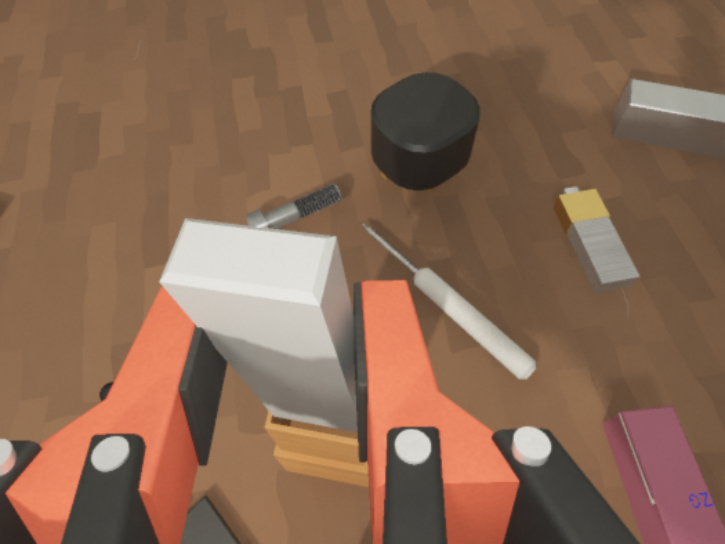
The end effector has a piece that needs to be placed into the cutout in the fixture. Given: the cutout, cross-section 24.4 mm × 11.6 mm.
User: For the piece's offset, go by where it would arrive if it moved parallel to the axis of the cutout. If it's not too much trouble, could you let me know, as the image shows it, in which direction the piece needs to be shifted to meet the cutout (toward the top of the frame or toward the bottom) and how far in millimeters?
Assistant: Toward the top of the frame, 1.0 mm

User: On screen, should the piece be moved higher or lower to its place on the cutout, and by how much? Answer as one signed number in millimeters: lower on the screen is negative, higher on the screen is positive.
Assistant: +1.0 mm

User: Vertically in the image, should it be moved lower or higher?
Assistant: Higher

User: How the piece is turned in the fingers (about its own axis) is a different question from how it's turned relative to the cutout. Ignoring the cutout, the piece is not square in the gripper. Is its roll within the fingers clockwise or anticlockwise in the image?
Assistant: Clockwise

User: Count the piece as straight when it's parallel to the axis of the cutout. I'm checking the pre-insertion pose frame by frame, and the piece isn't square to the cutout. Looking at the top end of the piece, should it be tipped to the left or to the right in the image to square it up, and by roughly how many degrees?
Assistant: To the right, about 3.3°

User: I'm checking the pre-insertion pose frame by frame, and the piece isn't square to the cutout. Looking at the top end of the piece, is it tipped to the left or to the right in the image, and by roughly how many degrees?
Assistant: To the left, about 3.3°

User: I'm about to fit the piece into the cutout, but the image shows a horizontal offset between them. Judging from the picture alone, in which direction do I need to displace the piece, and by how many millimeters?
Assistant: Left, 2.1 mm.

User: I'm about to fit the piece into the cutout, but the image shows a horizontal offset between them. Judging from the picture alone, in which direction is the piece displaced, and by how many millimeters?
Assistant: Right, 2.1 mm.
